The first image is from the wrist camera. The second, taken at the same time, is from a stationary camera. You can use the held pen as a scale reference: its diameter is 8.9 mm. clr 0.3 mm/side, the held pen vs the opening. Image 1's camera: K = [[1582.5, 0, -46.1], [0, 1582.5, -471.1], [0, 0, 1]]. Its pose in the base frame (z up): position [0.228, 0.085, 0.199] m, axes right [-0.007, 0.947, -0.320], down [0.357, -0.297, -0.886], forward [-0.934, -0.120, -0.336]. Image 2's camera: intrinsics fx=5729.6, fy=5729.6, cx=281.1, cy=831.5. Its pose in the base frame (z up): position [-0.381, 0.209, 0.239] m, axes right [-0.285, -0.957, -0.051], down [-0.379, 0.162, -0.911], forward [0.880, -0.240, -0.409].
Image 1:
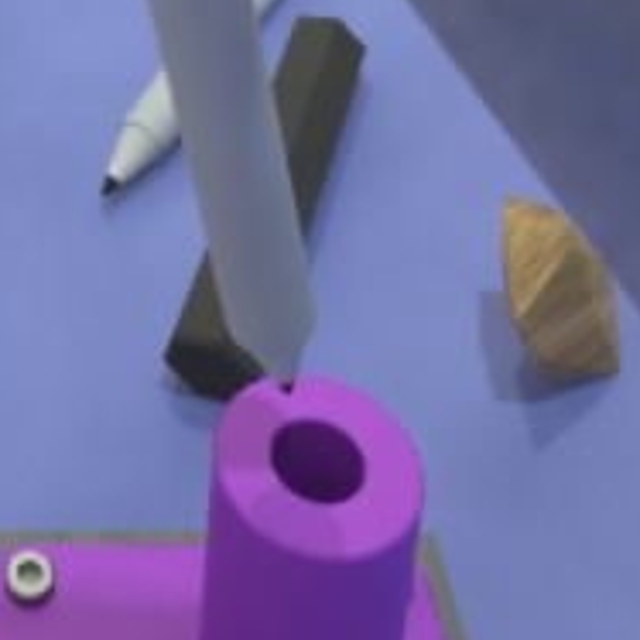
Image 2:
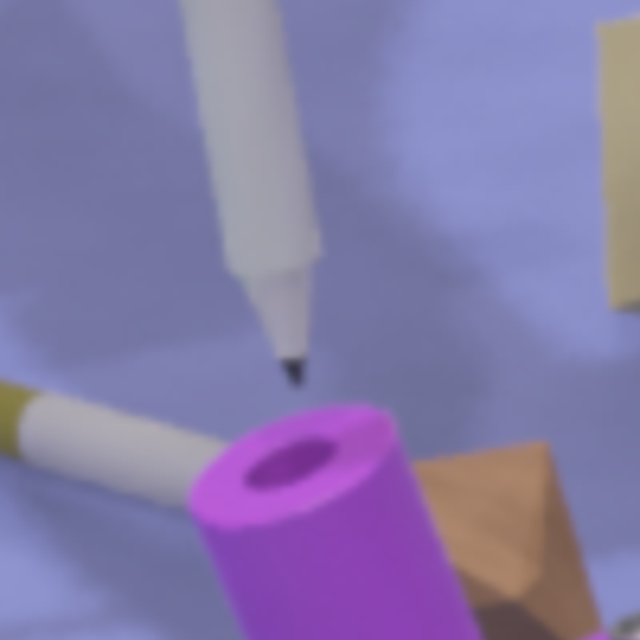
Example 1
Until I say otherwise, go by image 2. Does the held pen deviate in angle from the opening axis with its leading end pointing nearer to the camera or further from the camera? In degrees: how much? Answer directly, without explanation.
10° nearer
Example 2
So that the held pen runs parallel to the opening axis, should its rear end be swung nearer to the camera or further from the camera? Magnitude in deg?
10° nearer
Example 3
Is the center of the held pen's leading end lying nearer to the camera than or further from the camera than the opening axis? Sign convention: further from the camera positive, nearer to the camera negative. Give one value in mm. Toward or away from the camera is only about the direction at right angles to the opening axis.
-1.3
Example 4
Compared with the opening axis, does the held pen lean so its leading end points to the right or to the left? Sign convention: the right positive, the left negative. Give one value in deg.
-12
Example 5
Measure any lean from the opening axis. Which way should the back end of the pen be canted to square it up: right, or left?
It should be canted left.
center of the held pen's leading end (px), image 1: (287, 390)
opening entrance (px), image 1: (317, 459)
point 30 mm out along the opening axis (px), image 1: (342, 231)
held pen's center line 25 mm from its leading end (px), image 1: (251, 230)
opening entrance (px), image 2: (289, 462)
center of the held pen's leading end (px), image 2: (298, 387)
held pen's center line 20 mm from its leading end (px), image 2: (261, 180)
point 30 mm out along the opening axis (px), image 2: (175, 189)
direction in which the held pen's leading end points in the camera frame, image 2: [0.17, 0.93, 0.31]
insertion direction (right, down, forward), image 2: [0.35, 0.81, 0.46]
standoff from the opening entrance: 7.4 mm
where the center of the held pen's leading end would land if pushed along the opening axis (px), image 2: (325, 453)
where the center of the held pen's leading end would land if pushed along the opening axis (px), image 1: (282, 443)
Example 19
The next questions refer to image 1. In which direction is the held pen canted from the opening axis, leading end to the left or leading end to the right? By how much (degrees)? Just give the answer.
11° right
